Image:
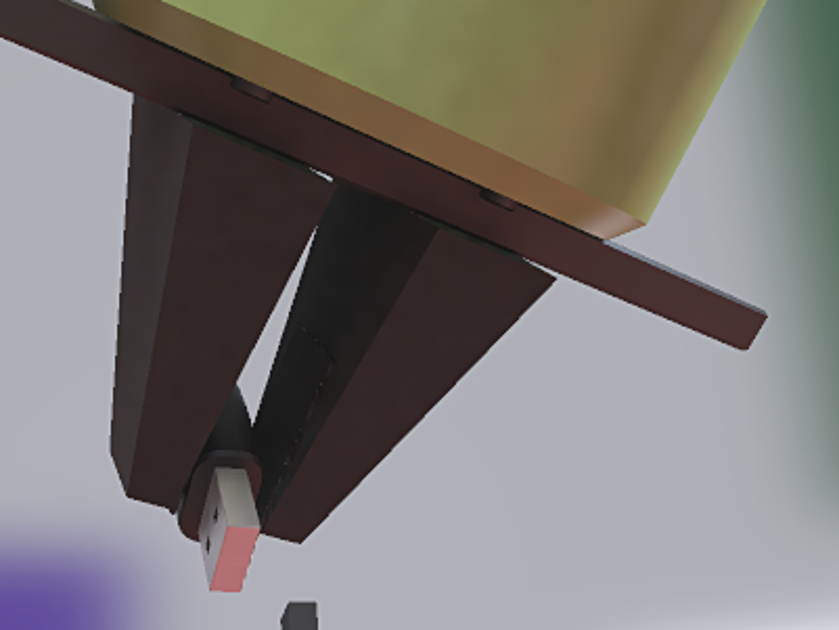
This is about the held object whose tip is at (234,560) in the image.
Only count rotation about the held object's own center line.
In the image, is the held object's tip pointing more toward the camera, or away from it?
Toward
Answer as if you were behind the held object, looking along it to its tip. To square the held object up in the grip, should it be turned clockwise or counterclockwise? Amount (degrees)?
13 degrees counterclockwise
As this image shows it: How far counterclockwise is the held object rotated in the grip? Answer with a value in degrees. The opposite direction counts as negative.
+13
